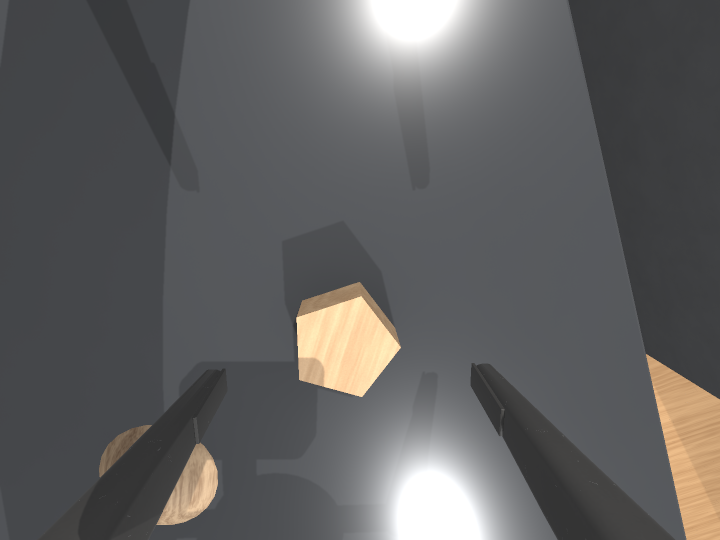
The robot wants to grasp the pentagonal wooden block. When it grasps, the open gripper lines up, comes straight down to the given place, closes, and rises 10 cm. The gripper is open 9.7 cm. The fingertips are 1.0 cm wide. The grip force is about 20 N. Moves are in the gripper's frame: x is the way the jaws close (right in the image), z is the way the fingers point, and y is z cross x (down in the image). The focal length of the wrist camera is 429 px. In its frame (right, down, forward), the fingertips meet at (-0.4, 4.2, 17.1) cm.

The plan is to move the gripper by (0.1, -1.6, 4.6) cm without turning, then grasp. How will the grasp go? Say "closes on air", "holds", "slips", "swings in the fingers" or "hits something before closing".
holds

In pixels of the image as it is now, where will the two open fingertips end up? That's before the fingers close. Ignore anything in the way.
(252, 303) and (448, 300)

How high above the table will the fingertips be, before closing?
1.3 cm
